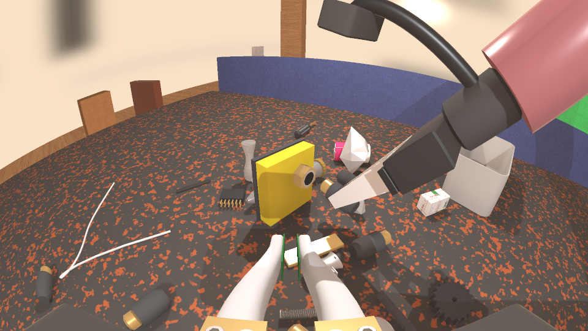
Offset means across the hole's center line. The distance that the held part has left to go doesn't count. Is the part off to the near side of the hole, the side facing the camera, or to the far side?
far
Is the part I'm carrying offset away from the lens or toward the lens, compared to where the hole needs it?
It's offset away from the lens.
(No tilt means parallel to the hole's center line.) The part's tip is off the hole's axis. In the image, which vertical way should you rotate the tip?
Down
